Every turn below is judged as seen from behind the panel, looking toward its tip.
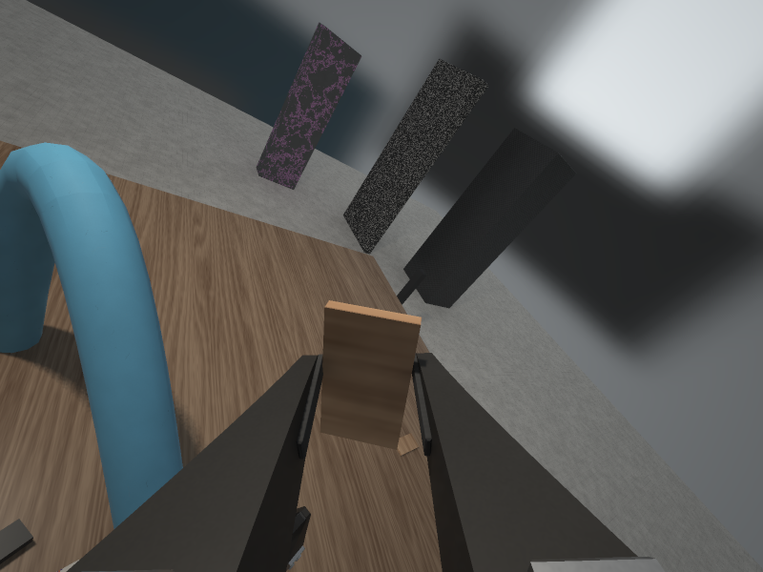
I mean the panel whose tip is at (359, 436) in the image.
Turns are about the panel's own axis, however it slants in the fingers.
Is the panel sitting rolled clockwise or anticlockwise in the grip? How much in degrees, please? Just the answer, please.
11° clockwise
